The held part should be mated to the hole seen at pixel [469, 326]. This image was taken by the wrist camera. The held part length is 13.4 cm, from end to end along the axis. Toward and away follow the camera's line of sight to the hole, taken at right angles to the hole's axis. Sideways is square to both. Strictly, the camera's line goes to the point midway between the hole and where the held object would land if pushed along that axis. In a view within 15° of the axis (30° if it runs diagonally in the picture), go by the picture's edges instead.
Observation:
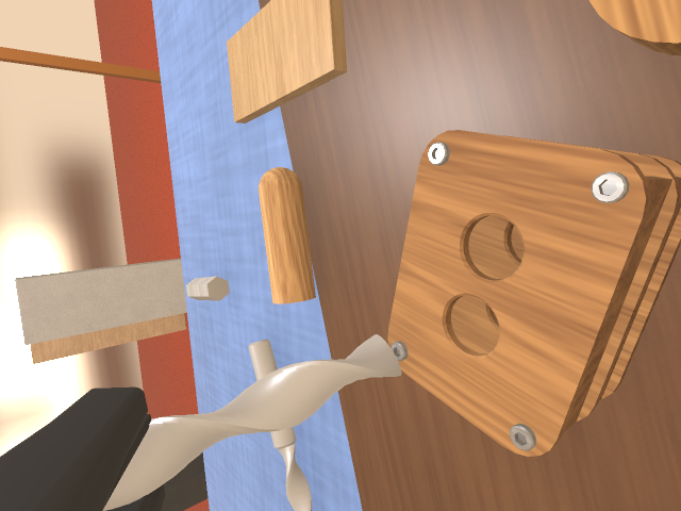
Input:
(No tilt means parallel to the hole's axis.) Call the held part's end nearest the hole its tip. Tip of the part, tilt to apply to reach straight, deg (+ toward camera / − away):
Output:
-8°
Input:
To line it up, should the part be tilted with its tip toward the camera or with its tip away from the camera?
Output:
Tilt it 8° with its tip away from the camera.
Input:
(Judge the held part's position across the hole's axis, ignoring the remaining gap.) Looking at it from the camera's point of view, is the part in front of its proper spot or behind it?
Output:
behind
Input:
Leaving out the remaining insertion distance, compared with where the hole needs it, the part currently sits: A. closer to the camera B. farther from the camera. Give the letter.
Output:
B
